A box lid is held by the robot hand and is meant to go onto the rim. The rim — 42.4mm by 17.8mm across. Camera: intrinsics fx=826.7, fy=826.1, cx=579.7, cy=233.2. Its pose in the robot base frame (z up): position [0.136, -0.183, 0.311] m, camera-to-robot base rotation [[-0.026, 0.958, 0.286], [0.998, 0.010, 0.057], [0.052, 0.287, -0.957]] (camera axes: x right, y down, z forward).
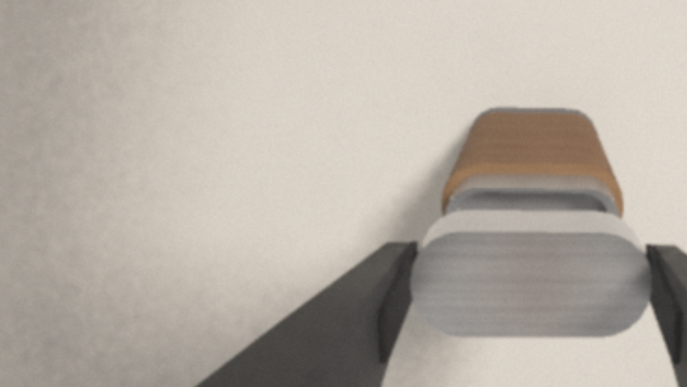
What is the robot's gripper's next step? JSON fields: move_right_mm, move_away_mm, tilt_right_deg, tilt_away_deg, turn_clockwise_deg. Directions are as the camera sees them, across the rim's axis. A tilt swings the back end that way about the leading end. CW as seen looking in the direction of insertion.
{"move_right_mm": 0.0, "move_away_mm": 0.0, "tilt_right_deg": 0, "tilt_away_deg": 0, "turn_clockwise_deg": 0}
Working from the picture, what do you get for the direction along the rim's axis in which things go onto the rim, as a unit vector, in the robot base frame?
[0.00, 0.00, -1.00]
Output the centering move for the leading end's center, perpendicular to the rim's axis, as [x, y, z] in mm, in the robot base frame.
[0.0, 0.0, 0.0]
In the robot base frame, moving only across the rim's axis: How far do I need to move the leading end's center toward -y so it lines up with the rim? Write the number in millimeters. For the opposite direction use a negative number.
0.0
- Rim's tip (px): (532, 223)
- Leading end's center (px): (532, 260)
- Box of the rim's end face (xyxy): [445, 187, 619, 259]
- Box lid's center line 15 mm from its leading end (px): (532, 284)
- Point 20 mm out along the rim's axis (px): (532, 248)
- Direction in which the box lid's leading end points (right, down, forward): [-0.05, -0.29, 0.96]
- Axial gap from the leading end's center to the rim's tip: 27.8 mm
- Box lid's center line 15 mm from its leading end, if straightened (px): (532, 284)
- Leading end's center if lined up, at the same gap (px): (532, 260)
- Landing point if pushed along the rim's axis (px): (532, 223)
